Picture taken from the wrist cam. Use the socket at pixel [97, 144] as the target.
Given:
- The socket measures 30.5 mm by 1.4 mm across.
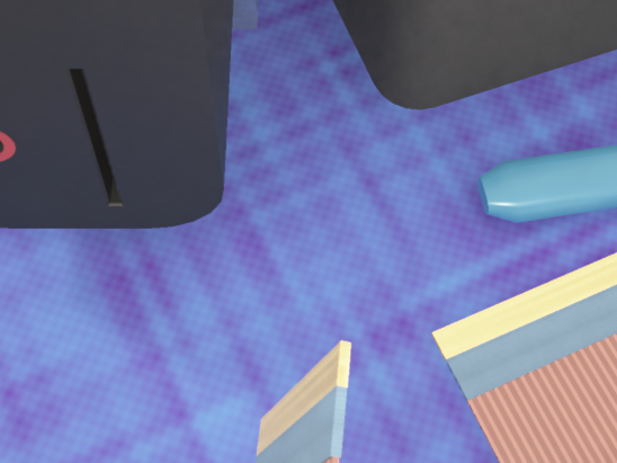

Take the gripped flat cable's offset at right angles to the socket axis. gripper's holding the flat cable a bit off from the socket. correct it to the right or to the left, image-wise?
to the left
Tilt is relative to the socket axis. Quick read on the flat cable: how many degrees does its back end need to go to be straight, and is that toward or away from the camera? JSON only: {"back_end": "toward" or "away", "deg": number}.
{"back_end": "toward", "deg": 3}
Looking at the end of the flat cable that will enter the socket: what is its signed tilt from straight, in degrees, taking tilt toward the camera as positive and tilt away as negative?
3°
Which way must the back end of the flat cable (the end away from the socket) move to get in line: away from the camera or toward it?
Toward it
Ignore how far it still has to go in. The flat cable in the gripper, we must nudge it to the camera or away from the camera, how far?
Away from the camera, 6 mm.
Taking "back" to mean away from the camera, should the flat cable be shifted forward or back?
back
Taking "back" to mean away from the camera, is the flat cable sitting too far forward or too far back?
too far forward
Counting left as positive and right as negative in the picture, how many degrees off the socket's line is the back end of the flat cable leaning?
6°
